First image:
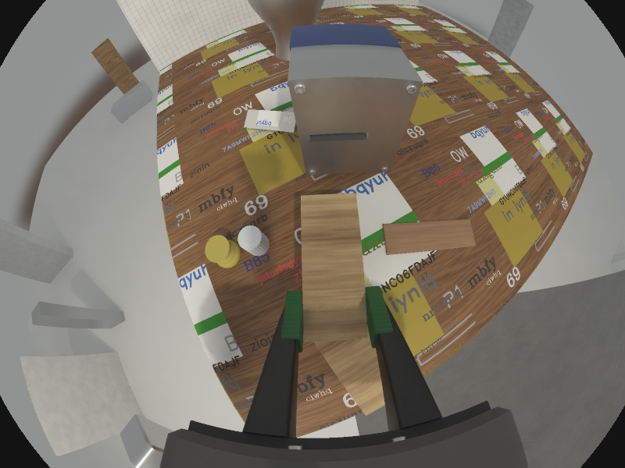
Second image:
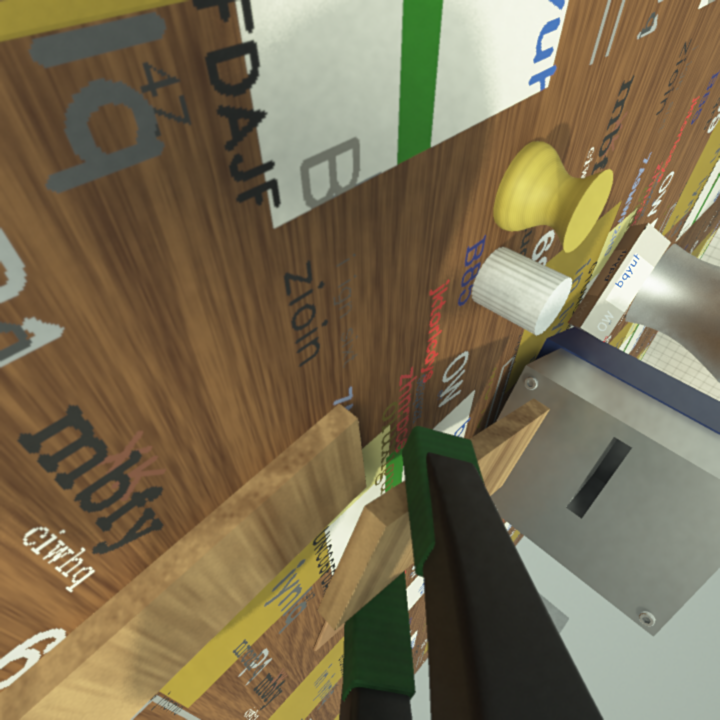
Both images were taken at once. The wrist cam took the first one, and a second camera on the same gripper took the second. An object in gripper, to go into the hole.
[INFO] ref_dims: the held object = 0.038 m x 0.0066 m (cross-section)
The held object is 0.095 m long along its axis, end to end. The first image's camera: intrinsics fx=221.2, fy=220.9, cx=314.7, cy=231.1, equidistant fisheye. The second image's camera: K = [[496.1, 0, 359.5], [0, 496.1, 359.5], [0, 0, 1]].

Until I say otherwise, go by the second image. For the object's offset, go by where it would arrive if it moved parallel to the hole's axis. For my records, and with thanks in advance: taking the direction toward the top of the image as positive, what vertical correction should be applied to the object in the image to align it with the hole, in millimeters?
-19.2 mm
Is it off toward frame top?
Yes
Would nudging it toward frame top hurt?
Yes
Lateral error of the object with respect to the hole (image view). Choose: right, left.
Left
